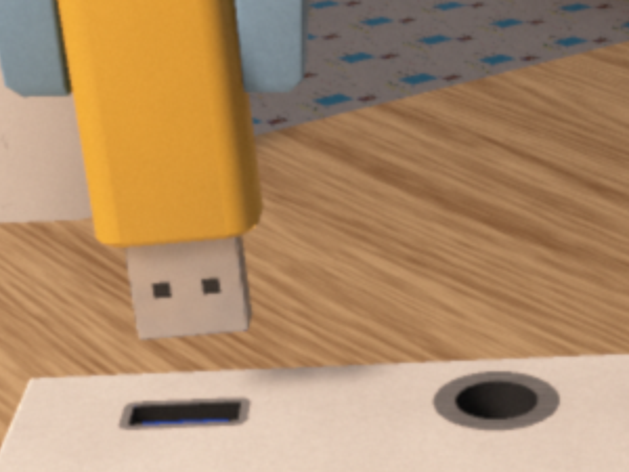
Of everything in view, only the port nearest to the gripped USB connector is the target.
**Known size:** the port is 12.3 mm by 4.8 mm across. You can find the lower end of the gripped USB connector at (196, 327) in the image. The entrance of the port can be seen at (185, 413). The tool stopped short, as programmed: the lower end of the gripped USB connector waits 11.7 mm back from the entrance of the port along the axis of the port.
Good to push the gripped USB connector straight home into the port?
Not yet. Tilt the gripped USB connector's upper end 4° right, pivoting on its tip. Shift the gripped USB connector 2 mm left and 3 mm to the far side. Then guide it straight in.
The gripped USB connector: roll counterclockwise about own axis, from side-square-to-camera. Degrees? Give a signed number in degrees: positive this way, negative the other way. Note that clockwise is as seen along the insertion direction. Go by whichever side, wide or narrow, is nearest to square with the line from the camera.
-11
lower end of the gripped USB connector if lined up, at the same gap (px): (178, 319)
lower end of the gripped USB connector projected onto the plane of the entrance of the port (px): (202, 422)
